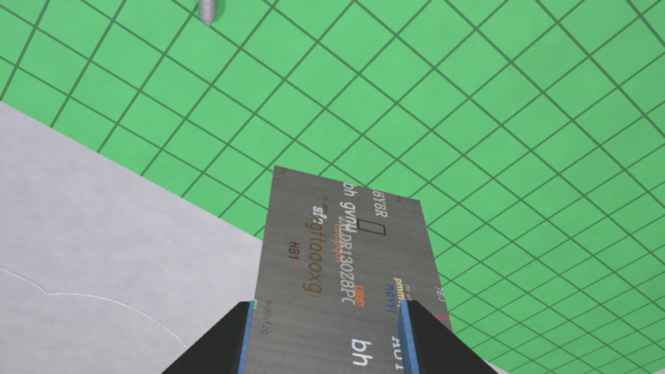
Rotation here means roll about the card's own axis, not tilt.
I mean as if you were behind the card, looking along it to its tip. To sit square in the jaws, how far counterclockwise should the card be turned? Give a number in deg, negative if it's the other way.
17
